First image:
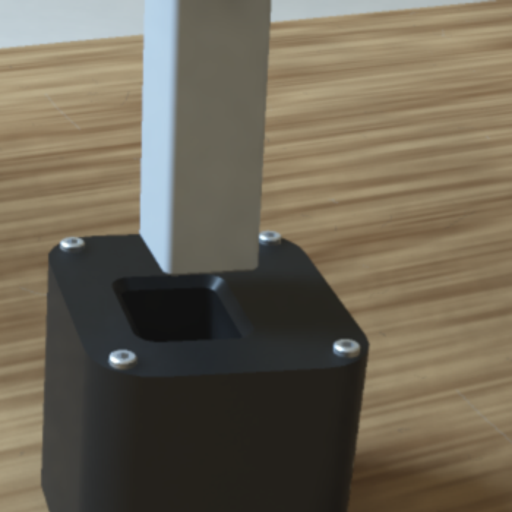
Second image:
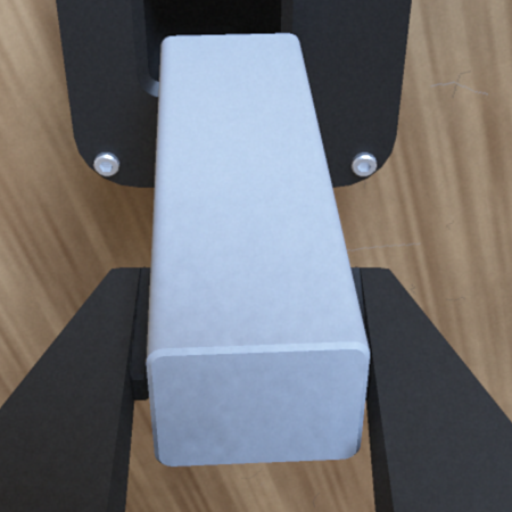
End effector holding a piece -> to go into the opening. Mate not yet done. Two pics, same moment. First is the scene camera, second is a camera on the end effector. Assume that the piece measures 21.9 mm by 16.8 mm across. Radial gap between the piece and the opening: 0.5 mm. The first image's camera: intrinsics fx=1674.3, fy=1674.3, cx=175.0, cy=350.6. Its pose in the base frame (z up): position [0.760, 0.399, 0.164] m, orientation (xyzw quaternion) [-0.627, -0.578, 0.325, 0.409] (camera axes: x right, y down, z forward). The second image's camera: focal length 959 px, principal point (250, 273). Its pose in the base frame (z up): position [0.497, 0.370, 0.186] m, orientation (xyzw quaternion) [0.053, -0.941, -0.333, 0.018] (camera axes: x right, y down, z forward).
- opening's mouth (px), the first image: (181, 306)
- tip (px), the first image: (197, 251)
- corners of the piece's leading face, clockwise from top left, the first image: (141, 233), (225, 229), (256, 270), (167, 276)
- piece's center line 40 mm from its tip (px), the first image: (205, 28)
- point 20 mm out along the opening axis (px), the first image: (189, 202)
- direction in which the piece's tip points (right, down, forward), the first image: [-0.03, 0.91, 0.41]
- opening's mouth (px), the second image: (213, 40)
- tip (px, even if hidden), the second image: (230, 82)
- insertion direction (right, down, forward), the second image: [0.00, -0.63, 0.78]
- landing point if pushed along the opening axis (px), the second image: (231, 56)
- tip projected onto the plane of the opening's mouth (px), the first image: (193, 298)

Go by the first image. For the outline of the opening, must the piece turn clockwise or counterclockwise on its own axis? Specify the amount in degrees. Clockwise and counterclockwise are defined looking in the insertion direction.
0°

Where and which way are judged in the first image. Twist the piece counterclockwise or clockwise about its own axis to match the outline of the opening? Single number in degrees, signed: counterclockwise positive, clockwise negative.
0

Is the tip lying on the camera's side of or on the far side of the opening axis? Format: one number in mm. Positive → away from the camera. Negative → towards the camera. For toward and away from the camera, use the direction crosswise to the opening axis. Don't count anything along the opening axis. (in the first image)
4

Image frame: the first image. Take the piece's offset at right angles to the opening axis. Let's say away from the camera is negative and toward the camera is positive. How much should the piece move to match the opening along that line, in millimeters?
+4 mm

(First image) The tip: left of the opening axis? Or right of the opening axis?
right

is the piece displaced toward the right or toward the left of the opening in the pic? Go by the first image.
toward the right

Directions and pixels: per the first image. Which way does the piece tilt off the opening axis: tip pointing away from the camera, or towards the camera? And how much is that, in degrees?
towards, 3°

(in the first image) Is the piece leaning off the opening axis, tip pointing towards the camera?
yes

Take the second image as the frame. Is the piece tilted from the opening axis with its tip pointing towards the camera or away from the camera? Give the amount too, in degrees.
away, 2°

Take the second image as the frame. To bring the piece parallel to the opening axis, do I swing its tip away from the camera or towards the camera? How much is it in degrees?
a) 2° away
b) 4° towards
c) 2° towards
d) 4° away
c
